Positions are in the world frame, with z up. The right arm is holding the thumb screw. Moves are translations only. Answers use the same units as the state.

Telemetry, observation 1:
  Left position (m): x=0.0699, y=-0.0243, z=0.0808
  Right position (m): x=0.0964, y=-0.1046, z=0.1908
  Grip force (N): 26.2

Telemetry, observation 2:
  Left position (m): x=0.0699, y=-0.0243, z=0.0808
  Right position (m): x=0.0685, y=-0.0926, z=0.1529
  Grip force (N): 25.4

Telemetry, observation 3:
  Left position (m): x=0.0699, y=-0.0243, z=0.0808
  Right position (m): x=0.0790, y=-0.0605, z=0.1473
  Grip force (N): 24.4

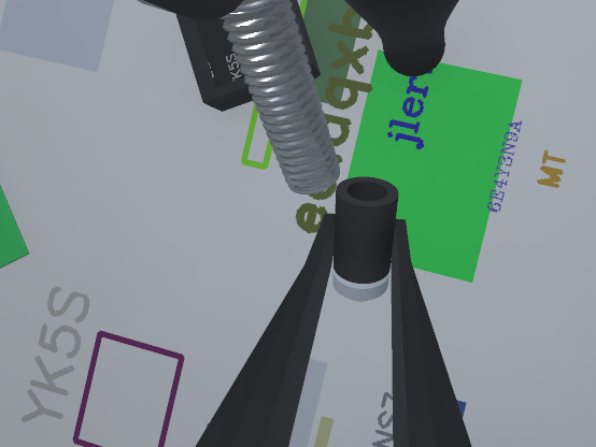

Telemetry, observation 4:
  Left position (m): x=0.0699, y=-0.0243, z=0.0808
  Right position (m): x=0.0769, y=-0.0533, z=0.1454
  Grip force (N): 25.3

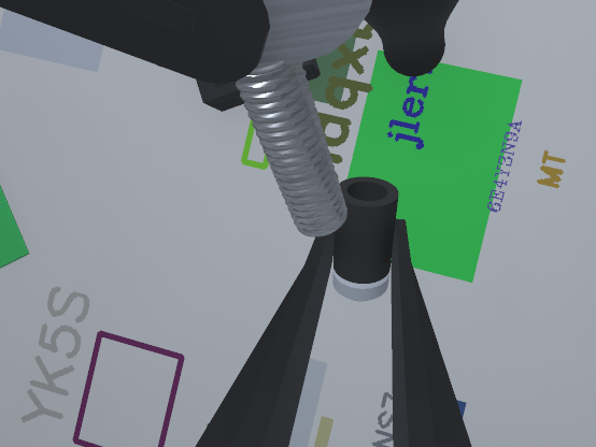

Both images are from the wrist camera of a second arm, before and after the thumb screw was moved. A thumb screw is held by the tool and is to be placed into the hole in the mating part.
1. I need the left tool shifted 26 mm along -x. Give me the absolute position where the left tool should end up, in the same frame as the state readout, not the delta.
x=0.0439, y=-0.0243, z=0.0808
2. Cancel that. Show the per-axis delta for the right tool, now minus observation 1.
x=-0.0195, y=0.0513, z=-0.0454
